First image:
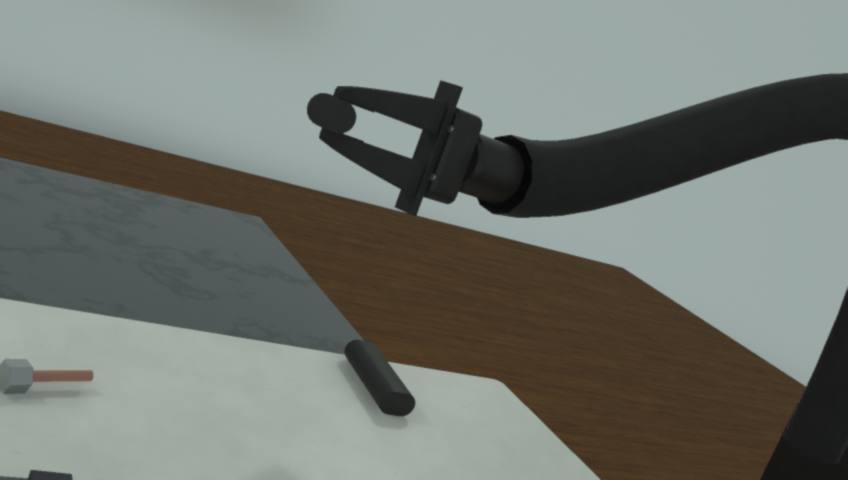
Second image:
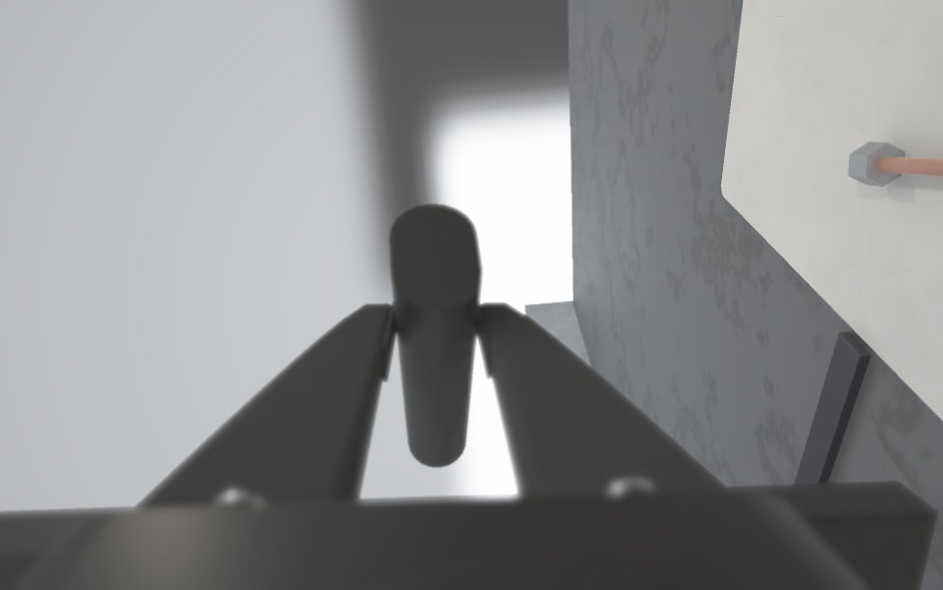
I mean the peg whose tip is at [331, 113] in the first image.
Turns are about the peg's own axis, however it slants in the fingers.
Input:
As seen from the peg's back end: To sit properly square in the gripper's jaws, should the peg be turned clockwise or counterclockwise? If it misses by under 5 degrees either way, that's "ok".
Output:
ok
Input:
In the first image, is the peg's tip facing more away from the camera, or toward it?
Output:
toward
